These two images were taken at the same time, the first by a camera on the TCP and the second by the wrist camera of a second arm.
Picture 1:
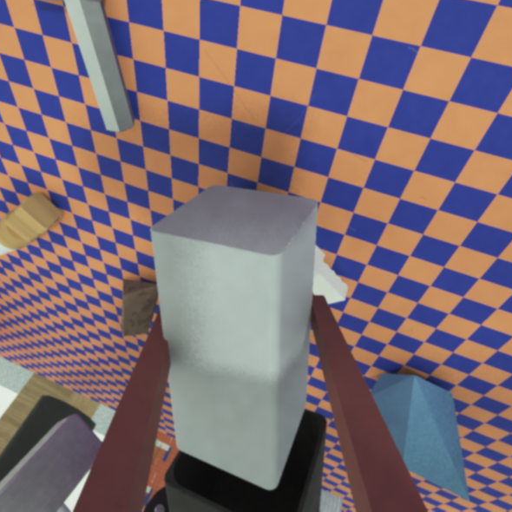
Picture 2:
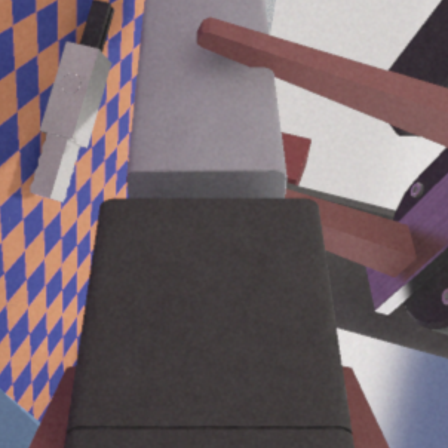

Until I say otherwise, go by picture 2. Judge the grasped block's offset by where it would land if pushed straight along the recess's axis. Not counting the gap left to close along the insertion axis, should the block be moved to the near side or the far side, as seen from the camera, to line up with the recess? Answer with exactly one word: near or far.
far
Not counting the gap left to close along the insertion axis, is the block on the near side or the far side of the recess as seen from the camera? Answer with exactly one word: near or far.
near
